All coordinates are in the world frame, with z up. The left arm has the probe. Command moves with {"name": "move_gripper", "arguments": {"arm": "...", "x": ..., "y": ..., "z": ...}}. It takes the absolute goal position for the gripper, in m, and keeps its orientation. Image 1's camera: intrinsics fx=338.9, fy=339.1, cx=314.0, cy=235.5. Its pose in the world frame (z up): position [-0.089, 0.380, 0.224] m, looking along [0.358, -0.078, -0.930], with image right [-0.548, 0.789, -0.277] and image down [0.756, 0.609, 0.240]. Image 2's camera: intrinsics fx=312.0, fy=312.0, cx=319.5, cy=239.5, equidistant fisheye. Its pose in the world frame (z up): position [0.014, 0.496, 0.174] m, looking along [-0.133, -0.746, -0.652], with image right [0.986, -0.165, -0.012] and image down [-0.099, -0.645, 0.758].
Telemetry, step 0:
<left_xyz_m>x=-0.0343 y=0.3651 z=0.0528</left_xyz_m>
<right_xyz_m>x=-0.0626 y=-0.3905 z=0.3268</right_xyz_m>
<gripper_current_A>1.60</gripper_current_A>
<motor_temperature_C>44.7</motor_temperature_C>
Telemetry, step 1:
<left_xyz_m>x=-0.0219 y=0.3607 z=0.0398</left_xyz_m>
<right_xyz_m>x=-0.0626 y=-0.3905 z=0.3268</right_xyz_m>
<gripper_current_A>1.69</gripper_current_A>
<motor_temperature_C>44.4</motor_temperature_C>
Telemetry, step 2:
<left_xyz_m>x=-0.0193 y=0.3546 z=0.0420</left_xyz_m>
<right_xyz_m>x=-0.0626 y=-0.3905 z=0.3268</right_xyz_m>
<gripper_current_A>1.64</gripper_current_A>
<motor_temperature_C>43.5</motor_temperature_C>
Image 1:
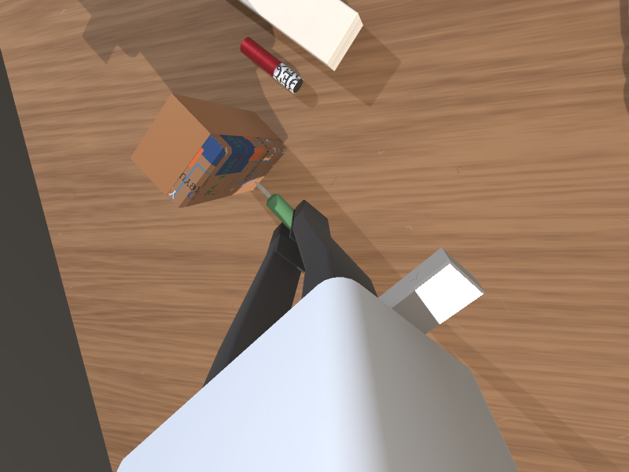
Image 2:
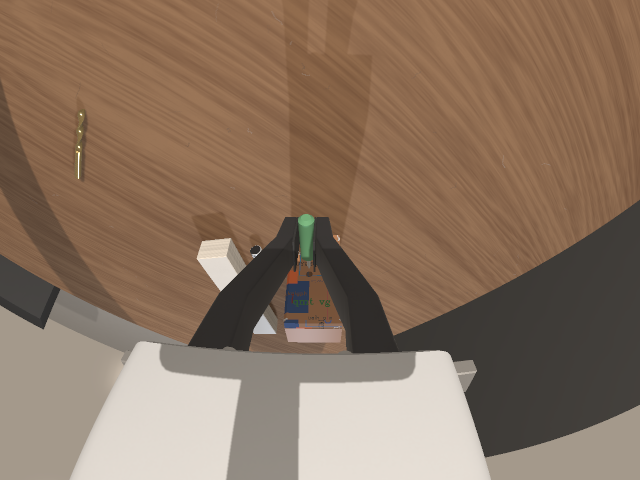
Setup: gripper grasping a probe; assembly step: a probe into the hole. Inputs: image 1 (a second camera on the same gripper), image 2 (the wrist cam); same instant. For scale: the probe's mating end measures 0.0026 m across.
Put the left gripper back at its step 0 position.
{"name": "move_gripper", "arguments": {"arm": "left", "x": -0.0343, "y": 0.3651, "z": 0.0528}}
